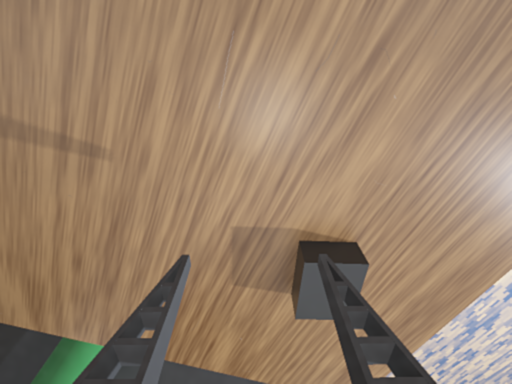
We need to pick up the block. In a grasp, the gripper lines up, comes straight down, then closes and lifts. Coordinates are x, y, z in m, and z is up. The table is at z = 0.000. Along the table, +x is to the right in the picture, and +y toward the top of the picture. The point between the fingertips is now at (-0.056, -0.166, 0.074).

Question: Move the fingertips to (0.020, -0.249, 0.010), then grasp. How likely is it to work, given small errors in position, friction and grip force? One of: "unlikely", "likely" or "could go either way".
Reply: likely
